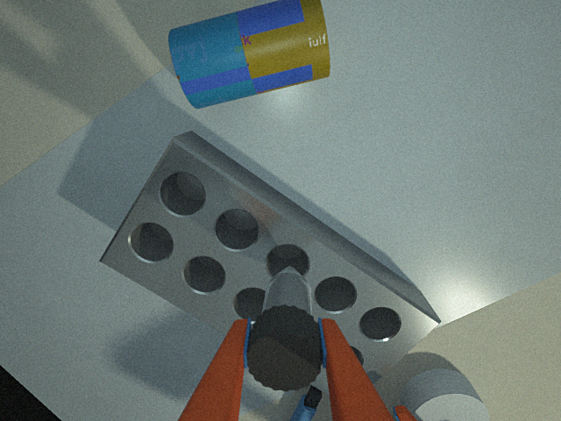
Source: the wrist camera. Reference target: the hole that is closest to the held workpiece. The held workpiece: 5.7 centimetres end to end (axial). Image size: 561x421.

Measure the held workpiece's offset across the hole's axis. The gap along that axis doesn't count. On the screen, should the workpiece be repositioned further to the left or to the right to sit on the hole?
It should be repositioned further to the left.

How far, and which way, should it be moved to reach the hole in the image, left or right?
1 mm left

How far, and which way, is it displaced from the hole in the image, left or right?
1 mm right

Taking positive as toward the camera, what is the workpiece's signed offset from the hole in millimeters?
-3 mm

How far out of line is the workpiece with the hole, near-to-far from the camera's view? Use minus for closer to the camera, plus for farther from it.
+3 mm

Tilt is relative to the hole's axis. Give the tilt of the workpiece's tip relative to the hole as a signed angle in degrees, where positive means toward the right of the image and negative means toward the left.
+2°

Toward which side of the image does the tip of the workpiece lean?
Right

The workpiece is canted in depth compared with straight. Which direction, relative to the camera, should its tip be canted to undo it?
Away from the camera
